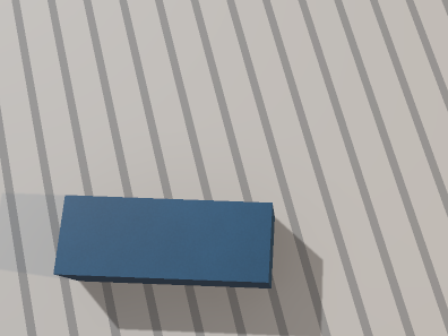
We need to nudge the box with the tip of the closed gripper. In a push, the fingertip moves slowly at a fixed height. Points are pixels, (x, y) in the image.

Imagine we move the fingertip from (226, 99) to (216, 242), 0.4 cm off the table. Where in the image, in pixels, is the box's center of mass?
(171, 243)

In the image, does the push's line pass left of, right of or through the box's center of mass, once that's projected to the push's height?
Right of it

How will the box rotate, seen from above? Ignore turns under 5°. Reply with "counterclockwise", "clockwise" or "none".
clockwise
